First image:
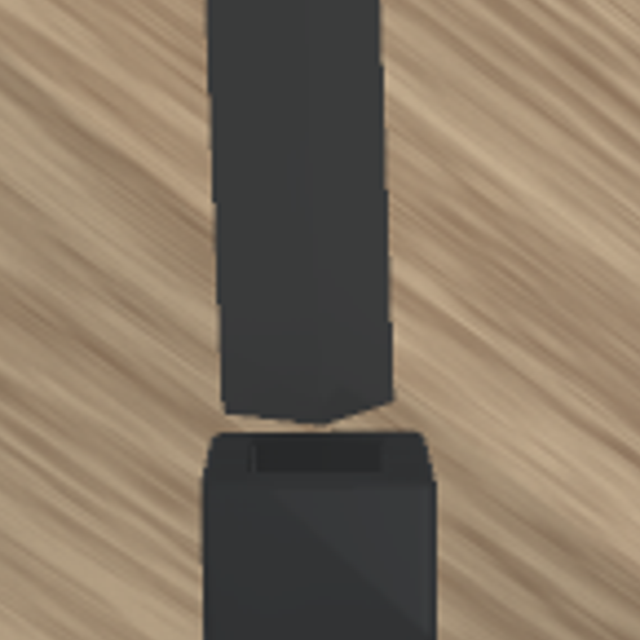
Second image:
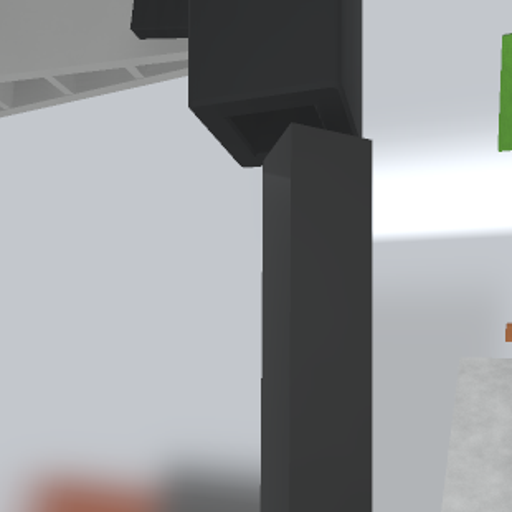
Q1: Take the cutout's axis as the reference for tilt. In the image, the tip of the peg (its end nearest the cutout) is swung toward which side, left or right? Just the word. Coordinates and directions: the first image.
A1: right
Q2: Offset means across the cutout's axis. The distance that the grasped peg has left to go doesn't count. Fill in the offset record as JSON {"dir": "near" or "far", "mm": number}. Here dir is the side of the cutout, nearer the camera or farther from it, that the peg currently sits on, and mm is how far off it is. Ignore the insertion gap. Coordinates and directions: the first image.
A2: {"dir": "far", "mm": 3.7}
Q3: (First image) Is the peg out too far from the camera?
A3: Yes
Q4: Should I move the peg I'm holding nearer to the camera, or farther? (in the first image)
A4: I should move it nearer.
